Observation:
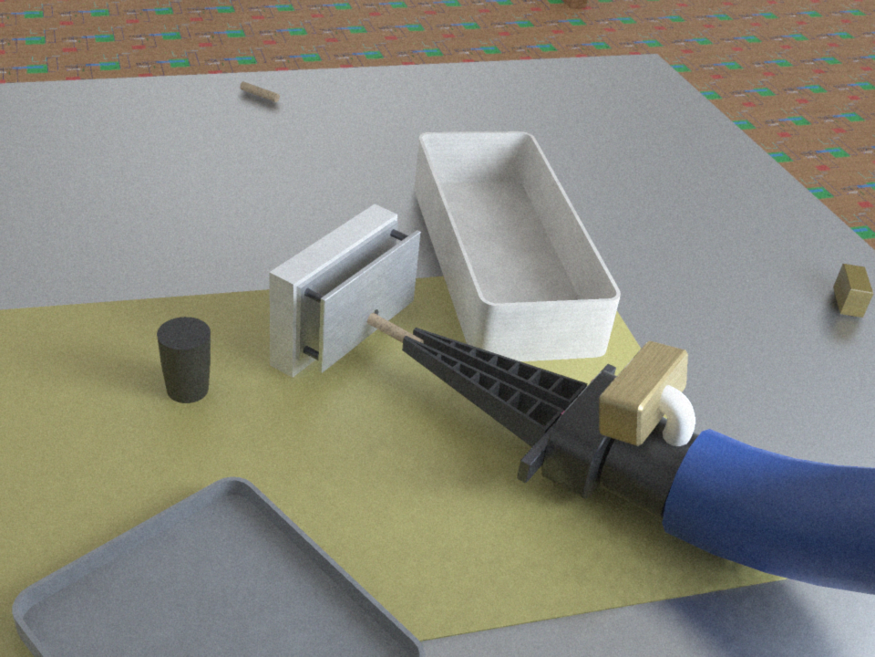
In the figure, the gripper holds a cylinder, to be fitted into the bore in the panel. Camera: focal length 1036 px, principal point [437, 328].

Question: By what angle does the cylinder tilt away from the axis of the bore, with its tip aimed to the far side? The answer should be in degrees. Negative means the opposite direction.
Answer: -1
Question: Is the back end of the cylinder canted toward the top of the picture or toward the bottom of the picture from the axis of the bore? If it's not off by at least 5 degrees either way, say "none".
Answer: none
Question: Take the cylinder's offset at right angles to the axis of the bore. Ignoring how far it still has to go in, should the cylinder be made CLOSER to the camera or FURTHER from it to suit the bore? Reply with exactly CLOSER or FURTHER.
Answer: FURTHER
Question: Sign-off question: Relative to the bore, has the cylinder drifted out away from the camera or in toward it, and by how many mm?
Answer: In toward the camera, 3.4 mm
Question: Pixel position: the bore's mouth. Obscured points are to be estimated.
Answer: [374, 315]
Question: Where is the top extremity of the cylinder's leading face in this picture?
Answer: [373, 312]
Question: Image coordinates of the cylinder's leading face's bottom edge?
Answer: [367, 323]
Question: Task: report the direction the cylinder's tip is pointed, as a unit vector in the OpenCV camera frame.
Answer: [-0.81, -0.44, 0.38]
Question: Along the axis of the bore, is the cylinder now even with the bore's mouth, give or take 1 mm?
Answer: Yes
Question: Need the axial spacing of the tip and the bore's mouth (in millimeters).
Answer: 0.3 mm
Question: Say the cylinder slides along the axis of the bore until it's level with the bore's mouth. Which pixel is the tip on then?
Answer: [370, 318]
